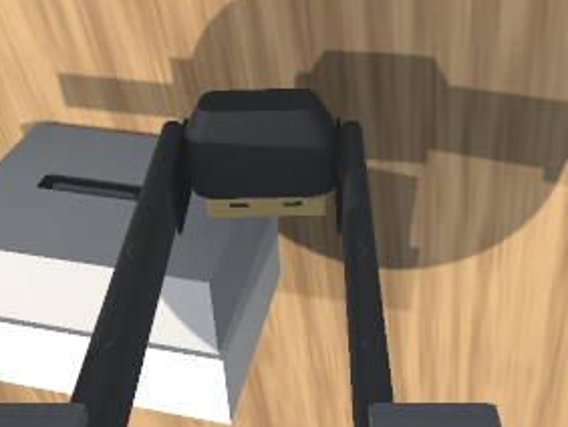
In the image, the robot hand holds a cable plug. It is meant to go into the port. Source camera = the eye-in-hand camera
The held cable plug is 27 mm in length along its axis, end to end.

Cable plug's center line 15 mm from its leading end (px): (262, 152)
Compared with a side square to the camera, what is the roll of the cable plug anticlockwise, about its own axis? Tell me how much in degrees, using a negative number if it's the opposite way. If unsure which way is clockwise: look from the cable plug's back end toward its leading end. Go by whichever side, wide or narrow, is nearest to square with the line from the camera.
-6
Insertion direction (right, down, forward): [0.00, 0.81, 0.59]
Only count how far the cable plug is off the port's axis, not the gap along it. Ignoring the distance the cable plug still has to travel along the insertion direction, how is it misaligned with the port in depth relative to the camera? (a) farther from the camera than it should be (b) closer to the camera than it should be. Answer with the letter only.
b
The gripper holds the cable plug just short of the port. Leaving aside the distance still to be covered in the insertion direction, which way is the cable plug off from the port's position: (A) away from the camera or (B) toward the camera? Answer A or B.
B
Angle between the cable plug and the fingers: 90°
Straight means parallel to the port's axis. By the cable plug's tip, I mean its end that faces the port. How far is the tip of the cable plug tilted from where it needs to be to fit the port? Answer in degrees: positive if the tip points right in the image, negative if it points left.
+2°
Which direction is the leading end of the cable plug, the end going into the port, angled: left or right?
right
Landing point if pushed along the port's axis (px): (267, 216)
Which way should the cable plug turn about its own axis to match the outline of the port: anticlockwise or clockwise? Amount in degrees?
12° clockwise
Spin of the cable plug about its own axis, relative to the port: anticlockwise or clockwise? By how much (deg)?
12° anticlockwise
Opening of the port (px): (92, 187)
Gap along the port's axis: 0.002 m
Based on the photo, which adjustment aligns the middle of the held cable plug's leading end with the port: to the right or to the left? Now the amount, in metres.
0.036 m left
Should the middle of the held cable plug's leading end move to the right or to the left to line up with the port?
Left
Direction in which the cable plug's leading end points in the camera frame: [0.03, 0.81, 0.58]
